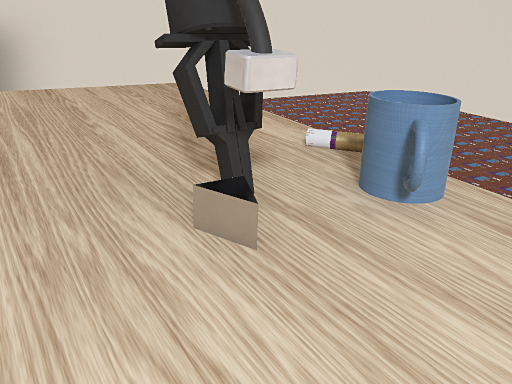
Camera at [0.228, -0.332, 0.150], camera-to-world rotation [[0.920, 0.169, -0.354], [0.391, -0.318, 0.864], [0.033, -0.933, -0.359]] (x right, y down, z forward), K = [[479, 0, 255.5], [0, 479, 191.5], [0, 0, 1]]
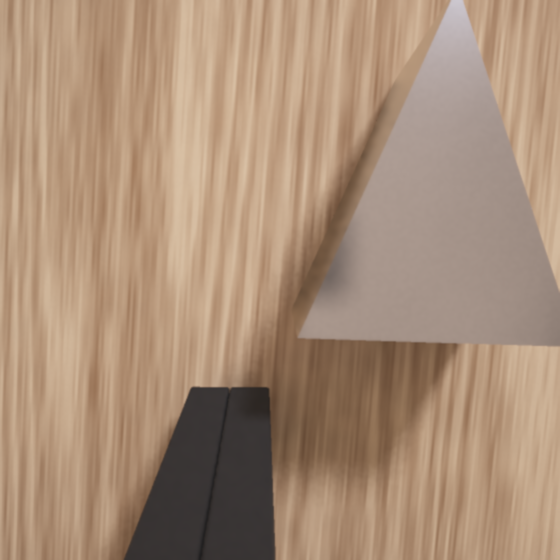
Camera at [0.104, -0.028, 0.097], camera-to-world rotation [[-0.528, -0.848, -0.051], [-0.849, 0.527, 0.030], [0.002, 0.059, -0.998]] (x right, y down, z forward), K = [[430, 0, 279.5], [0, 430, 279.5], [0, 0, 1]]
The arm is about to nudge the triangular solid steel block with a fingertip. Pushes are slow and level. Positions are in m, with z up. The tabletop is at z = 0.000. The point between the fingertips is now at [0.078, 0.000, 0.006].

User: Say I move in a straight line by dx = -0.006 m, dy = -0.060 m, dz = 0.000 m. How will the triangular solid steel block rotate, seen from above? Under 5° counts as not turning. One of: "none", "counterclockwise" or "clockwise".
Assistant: counterclockwise
